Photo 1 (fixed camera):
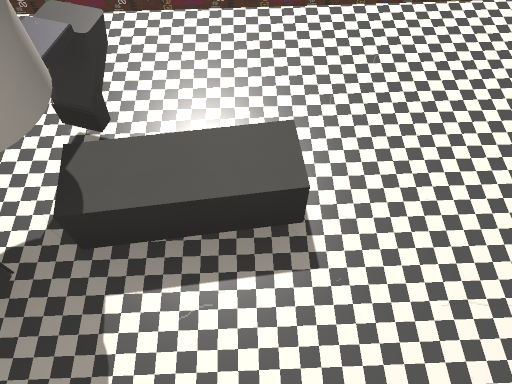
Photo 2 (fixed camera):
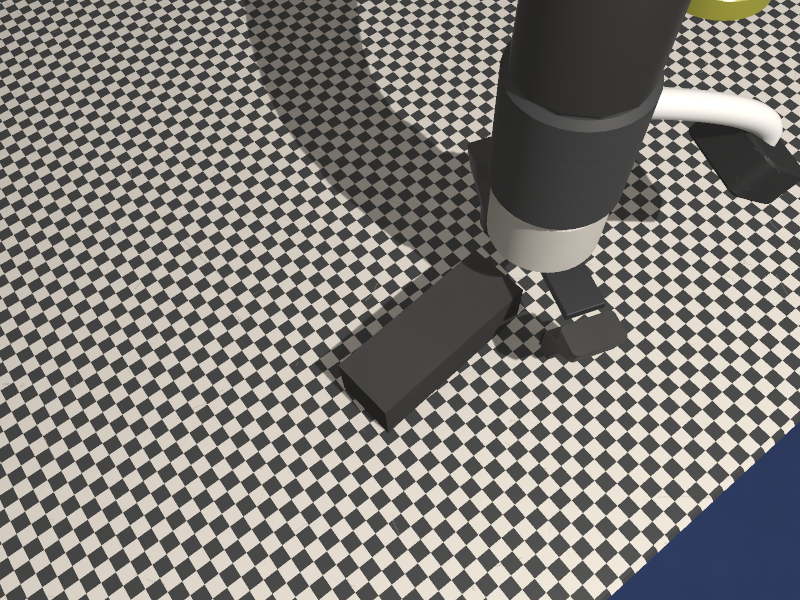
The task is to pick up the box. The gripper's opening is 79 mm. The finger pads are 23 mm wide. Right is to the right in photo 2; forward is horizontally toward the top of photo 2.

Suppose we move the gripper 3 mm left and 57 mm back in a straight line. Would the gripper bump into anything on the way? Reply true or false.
true
